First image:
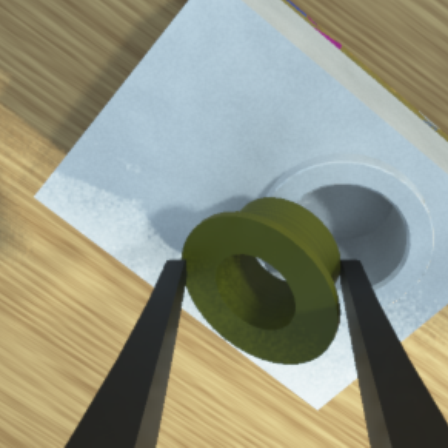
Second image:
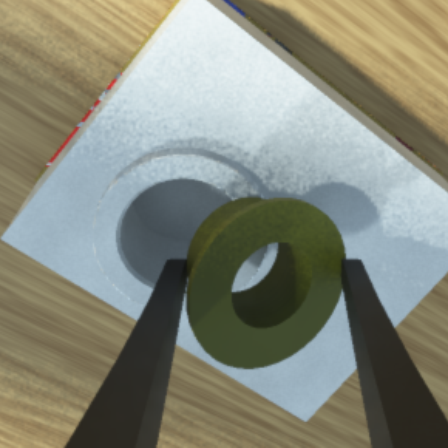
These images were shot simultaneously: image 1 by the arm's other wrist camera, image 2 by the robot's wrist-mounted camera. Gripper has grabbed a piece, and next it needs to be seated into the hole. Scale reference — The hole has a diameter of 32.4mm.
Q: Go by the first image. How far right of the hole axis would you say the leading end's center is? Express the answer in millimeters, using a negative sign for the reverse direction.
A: -15.1
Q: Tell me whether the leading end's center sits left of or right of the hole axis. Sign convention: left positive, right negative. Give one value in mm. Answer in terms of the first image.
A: +15.1
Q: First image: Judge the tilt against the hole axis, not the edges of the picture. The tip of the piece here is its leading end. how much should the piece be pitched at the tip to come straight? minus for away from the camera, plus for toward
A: -4.7°
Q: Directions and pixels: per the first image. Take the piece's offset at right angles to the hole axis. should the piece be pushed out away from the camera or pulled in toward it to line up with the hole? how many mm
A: pushed out away from the camera, 1.4 mm
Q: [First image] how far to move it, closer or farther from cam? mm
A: farther, 1.4 mm
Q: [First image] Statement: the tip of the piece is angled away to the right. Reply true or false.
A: true
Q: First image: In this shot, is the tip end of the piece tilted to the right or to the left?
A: It's tilted to the right.
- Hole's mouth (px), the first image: [344, 241]
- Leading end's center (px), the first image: [285, 248]
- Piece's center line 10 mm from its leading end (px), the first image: [267, 273]
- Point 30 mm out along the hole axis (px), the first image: [348, 322]
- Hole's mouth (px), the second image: [182, 236]
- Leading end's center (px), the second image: [242, 253]
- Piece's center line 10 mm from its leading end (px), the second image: [259, 271]
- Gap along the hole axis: 7.0 mm
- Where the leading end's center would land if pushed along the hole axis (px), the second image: [240, 238]
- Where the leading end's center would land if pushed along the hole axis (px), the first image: [287, 233]
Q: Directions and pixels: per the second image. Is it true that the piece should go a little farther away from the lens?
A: No
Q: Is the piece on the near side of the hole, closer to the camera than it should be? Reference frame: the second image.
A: No
